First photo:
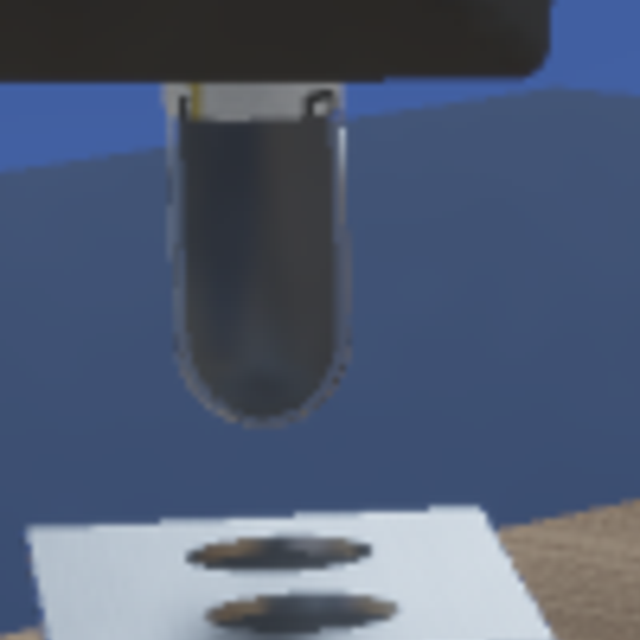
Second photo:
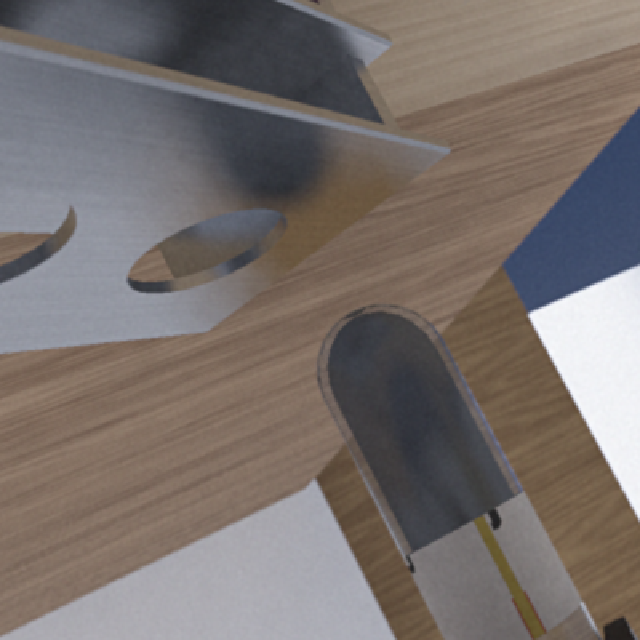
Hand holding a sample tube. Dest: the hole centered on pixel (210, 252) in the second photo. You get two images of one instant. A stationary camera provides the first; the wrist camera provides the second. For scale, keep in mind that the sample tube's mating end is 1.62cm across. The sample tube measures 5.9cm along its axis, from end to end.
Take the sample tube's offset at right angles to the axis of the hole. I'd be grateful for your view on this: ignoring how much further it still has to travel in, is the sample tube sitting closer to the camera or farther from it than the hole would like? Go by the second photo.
farther

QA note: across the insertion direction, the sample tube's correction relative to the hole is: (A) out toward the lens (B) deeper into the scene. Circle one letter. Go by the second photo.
A

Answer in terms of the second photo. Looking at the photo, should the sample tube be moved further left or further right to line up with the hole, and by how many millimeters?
Further left, 11.1 mm
